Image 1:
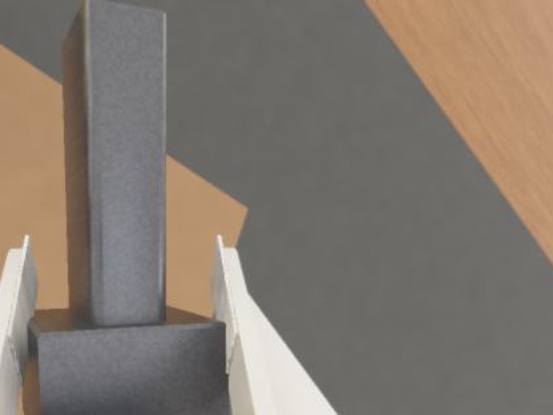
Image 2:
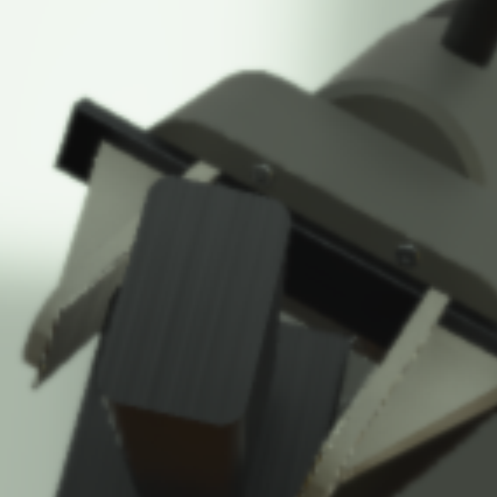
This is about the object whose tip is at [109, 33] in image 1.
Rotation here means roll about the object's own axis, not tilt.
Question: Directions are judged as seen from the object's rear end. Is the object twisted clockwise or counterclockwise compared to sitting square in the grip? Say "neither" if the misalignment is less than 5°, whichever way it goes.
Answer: clockwise
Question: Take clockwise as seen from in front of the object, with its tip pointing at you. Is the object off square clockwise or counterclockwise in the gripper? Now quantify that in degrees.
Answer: counterclockwise, 17°
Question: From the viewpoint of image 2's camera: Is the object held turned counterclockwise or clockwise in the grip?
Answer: counterclockwise
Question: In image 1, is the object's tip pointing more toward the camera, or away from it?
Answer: away
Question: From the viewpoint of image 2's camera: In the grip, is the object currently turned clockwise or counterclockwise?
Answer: counterclockwise
